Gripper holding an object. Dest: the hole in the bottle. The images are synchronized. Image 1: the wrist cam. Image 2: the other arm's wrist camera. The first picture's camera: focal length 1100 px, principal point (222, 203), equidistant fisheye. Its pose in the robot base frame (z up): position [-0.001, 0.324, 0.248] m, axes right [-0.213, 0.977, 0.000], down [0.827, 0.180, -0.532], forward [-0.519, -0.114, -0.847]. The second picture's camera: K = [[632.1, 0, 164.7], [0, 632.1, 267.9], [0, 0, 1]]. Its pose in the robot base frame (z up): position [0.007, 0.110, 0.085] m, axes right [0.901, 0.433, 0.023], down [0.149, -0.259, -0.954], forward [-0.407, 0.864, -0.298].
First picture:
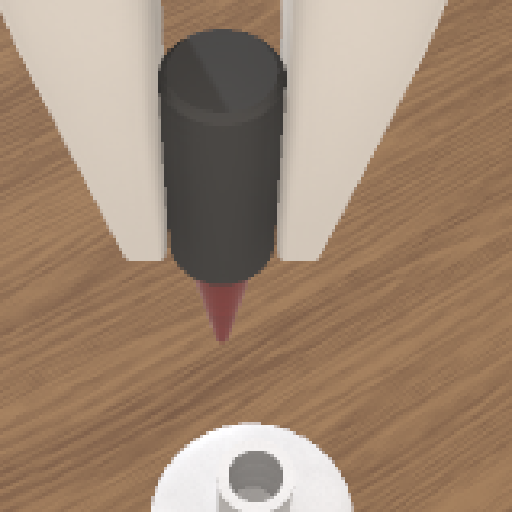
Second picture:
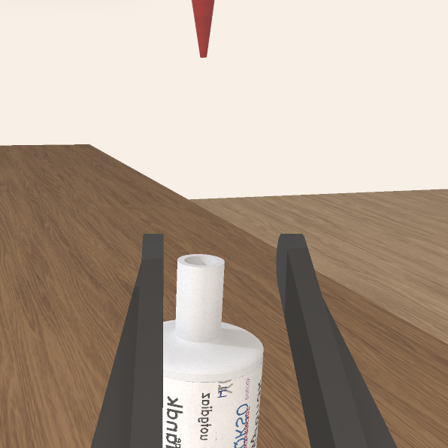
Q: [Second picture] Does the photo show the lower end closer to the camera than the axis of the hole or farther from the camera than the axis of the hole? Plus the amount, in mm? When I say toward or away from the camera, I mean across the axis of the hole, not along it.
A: 7.1 mm closer
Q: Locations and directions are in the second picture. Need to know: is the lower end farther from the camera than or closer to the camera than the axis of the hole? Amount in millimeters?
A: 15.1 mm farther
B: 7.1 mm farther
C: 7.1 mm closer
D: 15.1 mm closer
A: C
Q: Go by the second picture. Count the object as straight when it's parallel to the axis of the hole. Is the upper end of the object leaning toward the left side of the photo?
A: Yes
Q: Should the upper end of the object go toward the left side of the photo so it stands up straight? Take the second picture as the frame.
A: No
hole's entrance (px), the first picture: (255, 476)
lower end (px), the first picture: (222, 337)
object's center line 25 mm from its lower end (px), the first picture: (222, 253)
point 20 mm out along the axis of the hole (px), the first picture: (258, 445)
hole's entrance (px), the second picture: (200, 260)
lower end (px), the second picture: (203, 57)
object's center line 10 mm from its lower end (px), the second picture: (203, 24)
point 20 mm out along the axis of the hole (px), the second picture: (203, 206)
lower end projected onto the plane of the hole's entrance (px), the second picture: (195, 266)
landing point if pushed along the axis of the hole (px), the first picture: (222, 473)
